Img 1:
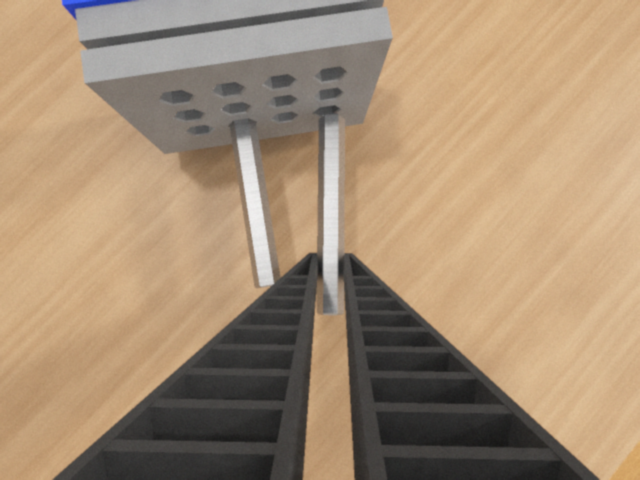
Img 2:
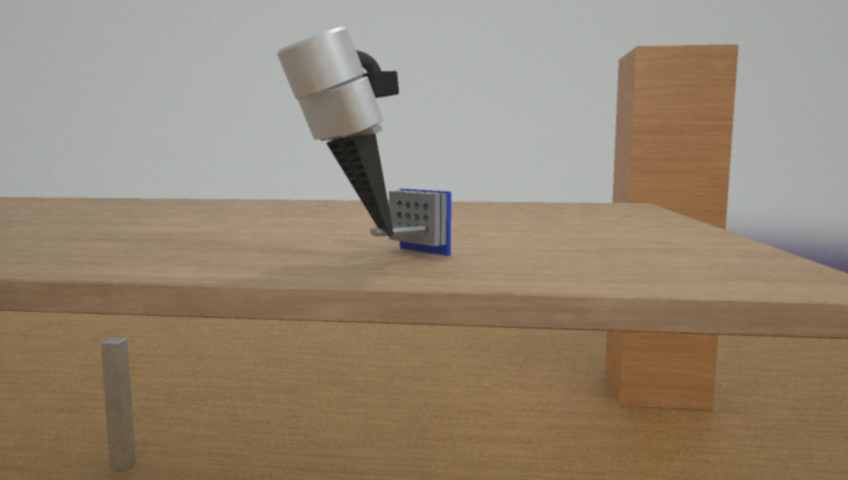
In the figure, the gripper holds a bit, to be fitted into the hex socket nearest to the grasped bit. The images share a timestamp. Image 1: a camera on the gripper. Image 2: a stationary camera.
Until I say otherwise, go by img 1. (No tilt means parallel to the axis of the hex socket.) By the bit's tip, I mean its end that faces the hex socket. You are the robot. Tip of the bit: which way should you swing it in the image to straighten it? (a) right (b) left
b

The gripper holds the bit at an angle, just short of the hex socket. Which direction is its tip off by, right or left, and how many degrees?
Right, 10 degrees

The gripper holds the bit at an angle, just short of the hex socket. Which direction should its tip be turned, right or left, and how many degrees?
Left, 10 degrees

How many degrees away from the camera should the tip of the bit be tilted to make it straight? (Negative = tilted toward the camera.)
-2°

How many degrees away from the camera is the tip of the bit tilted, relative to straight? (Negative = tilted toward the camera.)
2°

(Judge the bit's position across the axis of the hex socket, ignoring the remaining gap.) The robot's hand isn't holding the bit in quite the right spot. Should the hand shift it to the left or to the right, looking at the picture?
It should shift it to the left.

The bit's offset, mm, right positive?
1.3 mm

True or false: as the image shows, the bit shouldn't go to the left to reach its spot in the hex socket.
False
